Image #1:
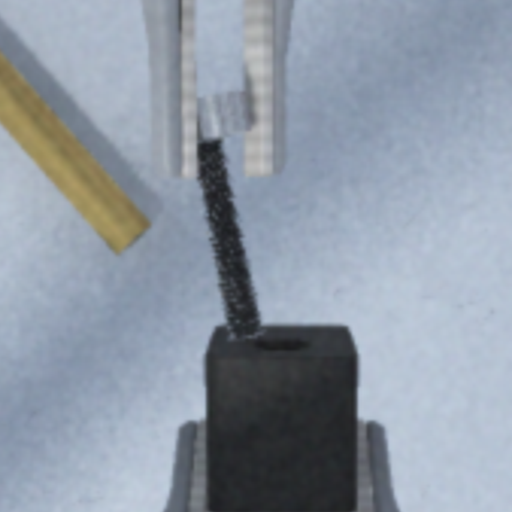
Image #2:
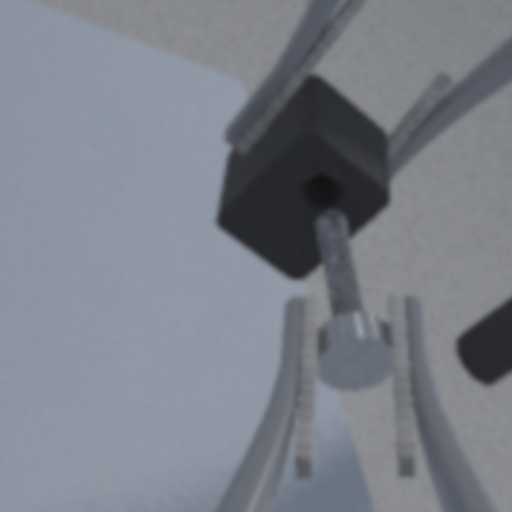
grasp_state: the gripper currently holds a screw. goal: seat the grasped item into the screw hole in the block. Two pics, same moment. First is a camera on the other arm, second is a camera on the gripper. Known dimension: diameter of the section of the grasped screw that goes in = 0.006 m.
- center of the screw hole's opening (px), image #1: [282, 345]
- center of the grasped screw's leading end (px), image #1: [246, 337]
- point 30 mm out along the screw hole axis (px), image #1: [282, 145]
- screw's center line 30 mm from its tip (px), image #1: [207, 144]
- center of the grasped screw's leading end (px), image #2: [331, 222]
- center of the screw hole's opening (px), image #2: [321, 193]
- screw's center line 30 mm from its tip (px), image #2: [351, 336]
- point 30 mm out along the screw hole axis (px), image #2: [317, 288]
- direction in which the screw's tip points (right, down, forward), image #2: [-0.14, -0.70, 0.70]
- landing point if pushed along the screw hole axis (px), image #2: [331, 220]
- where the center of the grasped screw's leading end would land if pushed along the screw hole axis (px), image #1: [246, 341]
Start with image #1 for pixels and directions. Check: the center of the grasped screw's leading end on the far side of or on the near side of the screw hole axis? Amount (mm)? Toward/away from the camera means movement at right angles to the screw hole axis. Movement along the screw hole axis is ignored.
far side, 3.2 mm
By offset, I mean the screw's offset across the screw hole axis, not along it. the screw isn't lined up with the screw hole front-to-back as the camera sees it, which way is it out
back, away from the camera
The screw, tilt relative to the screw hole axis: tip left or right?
right
